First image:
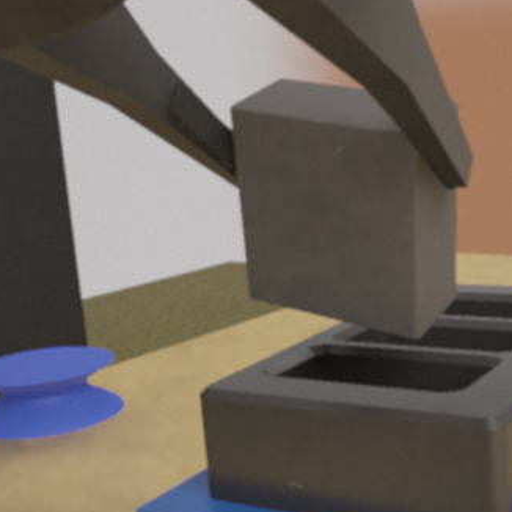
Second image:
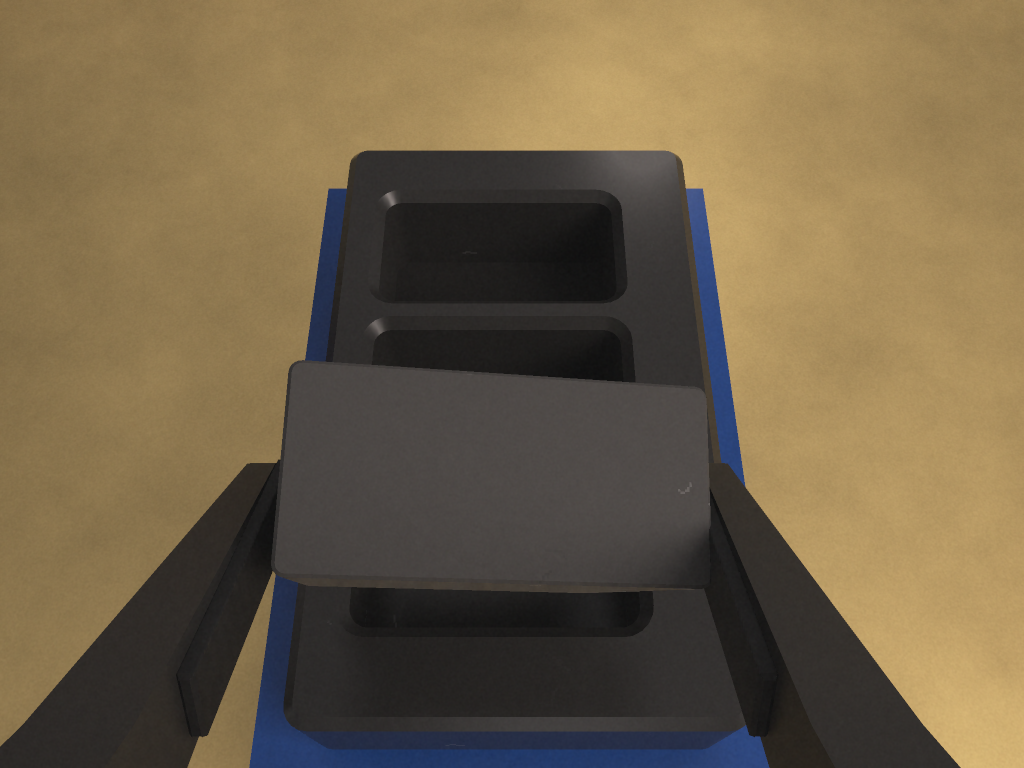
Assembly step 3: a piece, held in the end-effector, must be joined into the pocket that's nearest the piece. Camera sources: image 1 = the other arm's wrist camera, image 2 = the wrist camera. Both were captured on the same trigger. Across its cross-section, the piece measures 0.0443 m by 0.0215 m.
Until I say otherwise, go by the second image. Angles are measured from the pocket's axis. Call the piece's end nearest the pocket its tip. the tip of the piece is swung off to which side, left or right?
left
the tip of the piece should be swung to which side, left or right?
right
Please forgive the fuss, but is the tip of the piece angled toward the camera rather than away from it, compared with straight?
No
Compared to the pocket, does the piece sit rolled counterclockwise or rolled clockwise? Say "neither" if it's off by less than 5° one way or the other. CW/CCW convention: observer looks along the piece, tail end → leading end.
neither
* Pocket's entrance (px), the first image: [380, 365]
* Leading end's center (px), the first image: [351, 297]
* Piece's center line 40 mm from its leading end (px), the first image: [344, 135]
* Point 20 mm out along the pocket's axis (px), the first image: [374, 282]
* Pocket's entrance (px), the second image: [495, 548]
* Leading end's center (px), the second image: [453, 518]
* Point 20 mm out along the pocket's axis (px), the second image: [492, 505]
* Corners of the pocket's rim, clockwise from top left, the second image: [359, 478], [632, 478], [643, 624], [345, 624]
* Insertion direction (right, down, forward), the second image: [0.00, 0.49, 0.87]
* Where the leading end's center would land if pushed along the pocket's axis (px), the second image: [459, 551]
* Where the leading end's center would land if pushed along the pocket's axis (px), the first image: [356, 364]
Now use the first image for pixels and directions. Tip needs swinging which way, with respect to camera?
Toward the camera.
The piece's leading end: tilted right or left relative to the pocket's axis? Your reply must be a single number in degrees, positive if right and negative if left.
-1.5
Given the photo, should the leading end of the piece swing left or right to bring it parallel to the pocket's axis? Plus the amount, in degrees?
Right, 1.5°
